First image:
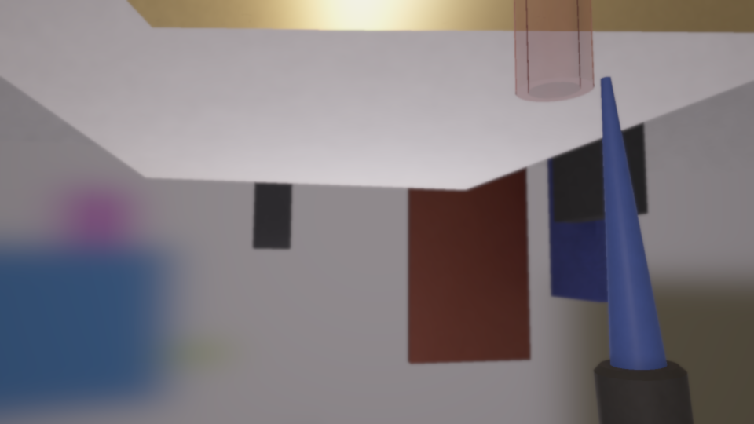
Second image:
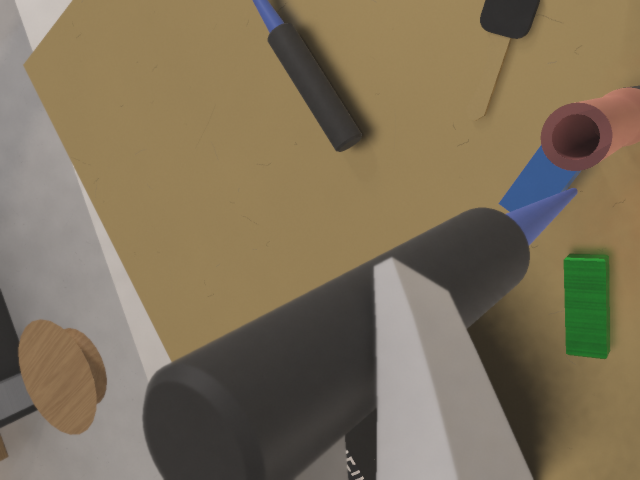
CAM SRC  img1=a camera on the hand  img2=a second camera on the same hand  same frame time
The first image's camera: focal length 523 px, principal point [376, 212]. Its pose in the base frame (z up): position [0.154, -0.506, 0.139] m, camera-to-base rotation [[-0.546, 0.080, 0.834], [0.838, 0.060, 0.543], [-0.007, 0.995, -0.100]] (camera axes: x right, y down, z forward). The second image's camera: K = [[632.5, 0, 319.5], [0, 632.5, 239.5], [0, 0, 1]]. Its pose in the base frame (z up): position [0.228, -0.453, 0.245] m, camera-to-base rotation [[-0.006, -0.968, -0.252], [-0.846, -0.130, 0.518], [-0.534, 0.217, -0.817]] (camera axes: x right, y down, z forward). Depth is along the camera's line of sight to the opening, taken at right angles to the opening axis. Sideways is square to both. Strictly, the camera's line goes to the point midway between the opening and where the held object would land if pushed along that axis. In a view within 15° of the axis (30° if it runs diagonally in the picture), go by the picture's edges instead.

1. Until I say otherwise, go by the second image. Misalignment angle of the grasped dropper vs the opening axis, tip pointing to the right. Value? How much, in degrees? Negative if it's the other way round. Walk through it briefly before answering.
Tip at [573, 191]
50 mm back along its center line: [479, 255]
If it were straight, that would be at [501, 245]
The difference has a component of 21.7 px to the left
At about 6.9 px/mm, that's 21.7 / 6.9 = 3.1 mm
Its back end leans asin(3.1 / 50) = 4° that way, so its tip points to the right
So: 4
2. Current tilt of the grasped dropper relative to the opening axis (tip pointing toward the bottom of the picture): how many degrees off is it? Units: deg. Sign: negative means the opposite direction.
-2
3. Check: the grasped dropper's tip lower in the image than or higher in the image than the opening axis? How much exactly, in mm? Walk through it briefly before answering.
Tip at [573, 191], opening at [575, 137]
Gap along the axis ≈ 1.2 mm
Pushed straight in, it lands at [574, 190]
Its miss has a component of 53.5 px toward the bottom of the picture
Scale that way ≈ 4.85 px/mm
Offset = 53.5 / 4.85 = 11.0 mm
So: Lower, 11.0 mm
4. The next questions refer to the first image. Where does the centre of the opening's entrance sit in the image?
[554, 90]
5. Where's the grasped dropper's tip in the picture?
[605, 78]
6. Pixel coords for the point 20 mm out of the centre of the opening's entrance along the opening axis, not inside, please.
[556, 197]
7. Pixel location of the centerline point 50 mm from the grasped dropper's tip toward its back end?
[640, 385]
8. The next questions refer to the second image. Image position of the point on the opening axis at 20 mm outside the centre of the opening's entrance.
[552, 146]
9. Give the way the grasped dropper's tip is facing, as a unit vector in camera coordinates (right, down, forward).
[0.59, -0.25, 0.77]
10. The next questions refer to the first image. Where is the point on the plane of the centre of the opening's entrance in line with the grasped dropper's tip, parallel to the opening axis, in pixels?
[605, 71]
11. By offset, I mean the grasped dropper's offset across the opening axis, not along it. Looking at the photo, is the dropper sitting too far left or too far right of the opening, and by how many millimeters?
Too far right, 8.5 mm
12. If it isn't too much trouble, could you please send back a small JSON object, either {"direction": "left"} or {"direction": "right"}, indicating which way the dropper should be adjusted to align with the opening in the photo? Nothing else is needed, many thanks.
{"direction": "left"}
